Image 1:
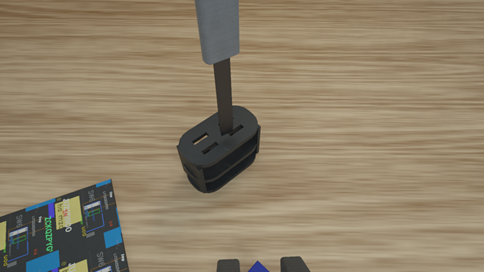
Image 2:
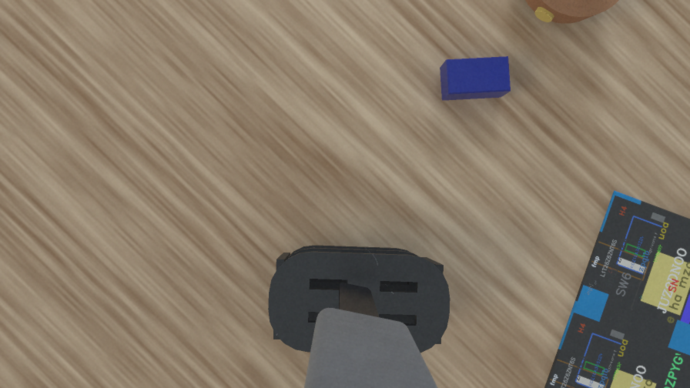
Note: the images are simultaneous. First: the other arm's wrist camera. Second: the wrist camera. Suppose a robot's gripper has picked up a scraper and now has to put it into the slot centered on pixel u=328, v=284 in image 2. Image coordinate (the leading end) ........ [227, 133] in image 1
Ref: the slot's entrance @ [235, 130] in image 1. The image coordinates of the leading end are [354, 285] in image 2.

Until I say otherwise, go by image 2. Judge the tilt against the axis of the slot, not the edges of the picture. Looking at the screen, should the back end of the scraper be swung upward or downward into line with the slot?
upward

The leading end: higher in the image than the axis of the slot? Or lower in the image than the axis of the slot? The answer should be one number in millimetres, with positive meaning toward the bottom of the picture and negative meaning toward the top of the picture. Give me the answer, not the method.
-0.1
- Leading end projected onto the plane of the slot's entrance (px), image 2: [353, 284]
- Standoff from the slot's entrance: 4.4 mm

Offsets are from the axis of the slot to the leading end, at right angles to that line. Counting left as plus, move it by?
9.5 mm

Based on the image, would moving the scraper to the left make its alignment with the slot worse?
No

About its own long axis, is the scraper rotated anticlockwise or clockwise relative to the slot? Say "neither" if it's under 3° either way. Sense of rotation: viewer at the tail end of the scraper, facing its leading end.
Clockwise

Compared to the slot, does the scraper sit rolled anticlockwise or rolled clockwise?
Clockwise
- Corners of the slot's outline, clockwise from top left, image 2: [309, 278], [347, 279], [347, 290], [309, 289]
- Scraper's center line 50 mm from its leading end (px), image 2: [358, 313]

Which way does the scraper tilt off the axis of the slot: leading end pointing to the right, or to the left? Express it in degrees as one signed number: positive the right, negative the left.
+1
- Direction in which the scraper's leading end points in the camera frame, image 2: [-0.01, -0.01, 1.00]
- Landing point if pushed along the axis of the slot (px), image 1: [227, 136]
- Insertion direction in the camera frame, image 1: [0.00, 0.60, 0.80]
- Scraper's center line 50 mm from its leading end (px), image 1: [223, 85]
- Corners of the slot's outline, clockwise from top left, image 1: [227, 133], [240, 124], [244, 127], [230, 136]
